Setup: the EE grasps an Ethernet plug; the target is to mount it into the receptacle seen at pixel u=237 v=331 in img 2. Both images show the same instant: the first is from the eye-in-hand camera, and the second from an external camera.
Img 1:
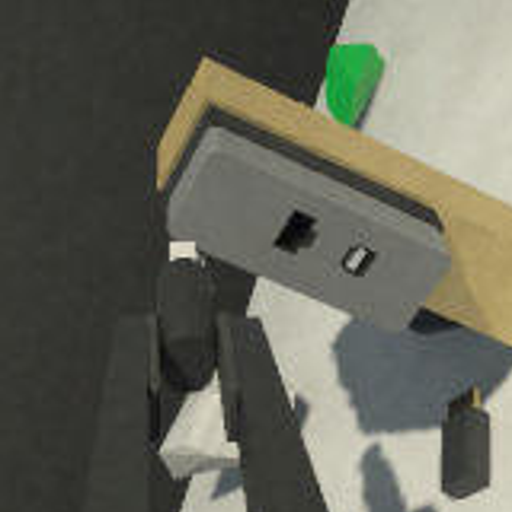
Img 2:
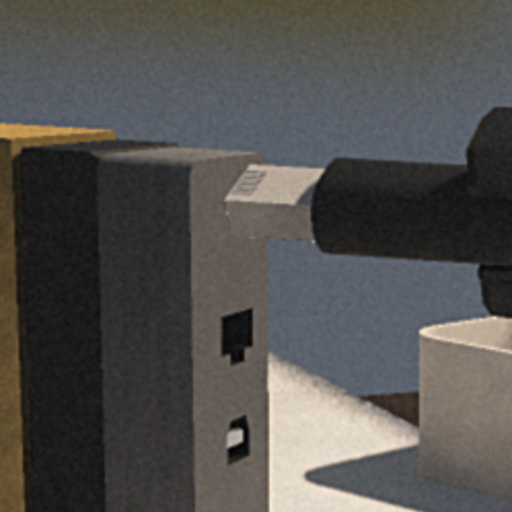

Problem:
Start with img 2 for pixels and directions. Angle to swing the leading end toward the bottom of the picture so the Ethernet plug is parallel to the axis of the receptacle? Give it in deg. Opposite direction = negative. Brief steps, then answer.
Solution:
Leading end at [239, 199]
30 mm back along its center line: [419, 210]
If it were straight, that would be at [415, 211]
The difference has a component of 1.6 px toward the top of the picture
At about 6.23 px/mm, that's 1.6 / 6.23 = 0.3 mm
Its back end leans asin(0.3 / 30) = 1° that way, so its leading end points toward the bottom of the picture
Final answer: -1
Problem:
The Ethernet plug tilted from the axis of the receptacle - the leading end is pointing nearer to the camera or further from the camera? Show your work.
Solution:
Leading end at [239, 199]
30 mm back along its center line: [419, 210]
If it were straight, that would be at [415, 211]
The difference has a component of 4.4 px further from the camera
At about 2.28 px/mm, that's 4.4 / 2.28 = 1.9 mm
Its back end leans asin(1.9 / 30) = 4° that way, so its leading end points nearer to the camera
Final answer: Nearer
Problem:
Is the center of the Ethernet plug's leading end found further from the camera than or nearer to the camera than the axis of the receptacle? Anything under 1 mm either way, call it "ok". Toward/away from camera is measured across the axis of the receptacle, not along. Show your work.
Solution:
Img 2: leading end at [239, 199], receptacle at [237, 331]
Img 1: leading end at [181, 261], receptacle at [294, 232]
Let g be the gap along the axis, d the offset away from img 2's camera, and s the offset downward in img 2
s ≈ -22.4 mm
In img 2 it looks -1.3 mm out along the axis: 0.9 g + 0.44 d + 0.02 s = -1.3
In img 1 it looks 1.0 mm out along the axis: 0.48 g - 0.57 d + 0.67 s = 1.0
Solving: g = 9.1 mm, d = -20.5 mm
Final answer: Nearer
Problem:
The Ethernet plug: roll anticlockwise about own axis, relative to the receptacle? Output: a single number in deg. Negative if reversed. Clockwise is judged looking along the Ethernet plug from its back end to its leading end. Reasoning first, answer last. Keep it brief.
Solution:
Across its leading end, its midline runs from [234, 175] to [244, 222]
Matched to the receptacle, that would run from [239, 172] to [239, 226]
So it's rolled about 25° anticlockwise
Final answer: 25
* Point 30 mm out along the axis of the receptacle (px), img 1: [307, 290]
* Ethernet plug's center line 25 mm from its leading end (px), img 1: [184, 308]
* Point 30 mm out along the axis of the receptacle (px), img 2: [399, 345]
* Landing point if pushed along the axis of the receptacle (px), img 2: [187, 195]
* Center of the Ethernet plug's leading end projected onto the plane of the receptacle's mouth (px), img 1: [181, 245]
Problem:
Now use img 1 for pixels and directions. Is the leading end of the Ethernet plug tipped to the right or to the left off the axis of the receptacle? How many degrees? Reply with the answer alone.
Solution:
2 degrees left
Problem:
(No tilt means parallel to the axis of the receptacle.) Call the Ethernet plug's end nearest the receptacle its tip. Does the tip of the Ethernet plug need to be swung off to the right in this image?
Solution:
Yes.
